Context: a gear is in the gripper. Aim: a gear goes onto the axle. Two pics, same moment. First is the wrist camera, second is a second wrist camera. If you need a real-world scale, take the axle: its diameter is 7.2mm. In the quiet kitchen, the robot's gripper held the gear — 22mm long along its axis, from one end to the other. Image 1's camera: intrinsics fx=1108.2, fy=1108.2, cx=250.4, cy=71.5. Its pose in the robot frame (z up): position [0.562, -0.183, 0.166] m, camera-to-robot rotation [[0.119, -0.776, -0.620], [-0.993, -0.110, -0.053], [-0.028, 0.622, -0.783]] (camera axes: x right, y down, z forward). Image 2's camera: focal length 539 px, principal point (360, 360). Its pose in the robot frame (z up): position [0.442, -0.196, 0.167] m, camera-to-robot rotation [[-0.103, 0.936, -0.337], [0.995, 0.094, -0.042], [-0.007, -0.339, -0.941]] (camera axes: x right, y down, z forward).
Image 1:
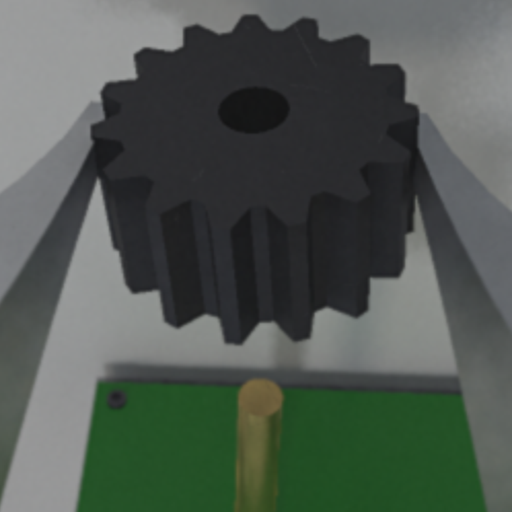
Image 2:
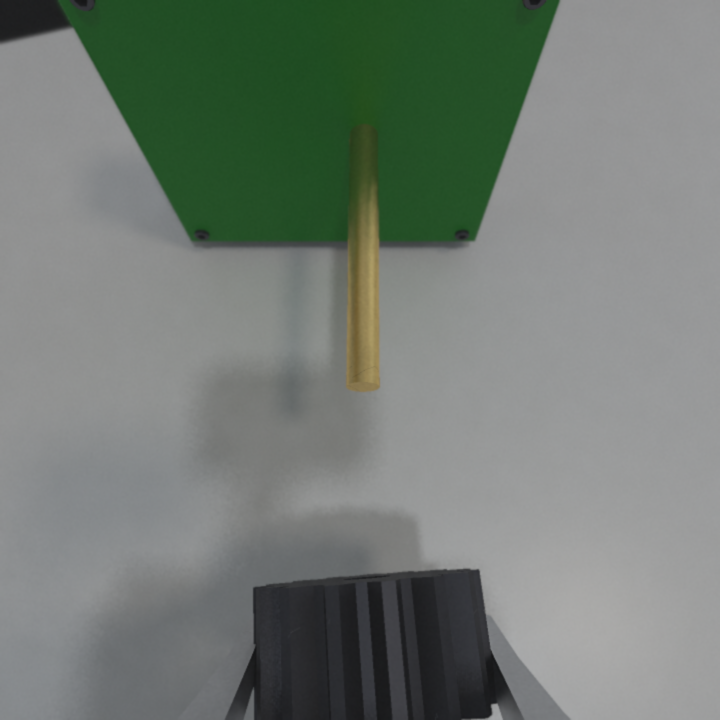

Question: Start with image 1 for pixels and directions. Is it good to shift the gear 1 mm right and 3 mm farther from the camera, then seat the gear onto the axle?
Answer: No. That move goes the wrong way. Tilt the gear's tail end 5° right, pivoting on its leading end. Shift the gear 1 mm right and 3 mm closer to the camera. Then guide it straight on.

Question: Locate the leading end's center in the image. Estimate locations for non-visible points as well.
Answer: (262, 223)

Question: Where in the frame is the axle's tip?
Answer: (260, 397)

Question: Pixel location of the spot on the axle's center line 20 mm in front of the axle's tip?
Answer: (264, 318)

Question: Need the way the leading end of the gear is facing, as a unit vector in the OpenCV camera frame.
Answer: [0.06, 0.78, 0.62]

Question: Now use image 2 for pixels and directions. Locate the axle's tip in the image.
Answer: (362, 387)

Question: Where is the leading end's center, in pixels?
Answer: (366, 577)

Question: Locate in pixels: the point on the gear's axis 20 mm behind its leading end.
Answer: (375, 696)

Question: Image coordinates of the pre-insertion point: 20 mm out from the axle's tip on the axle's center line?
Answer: (362, 482)

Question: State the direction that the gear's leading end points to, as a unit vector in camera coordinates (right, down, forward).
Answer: [-0.08, -0.94, 0.34]

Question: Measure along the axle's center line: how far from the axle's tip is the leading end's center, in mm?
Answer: 38 mm

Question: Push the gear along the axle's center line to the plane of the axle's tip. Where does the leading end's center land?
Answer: (366, 390)

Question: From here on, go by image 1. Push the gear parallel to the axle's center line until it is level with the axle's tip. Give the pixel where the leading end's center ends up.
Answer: (255, 382)

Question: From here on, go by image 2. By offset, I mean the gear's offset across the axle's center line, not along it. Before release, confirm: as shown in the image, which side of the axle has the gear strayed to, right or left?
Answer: Right

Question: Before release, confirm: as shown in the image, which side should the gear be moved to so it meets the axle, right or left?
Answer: Left
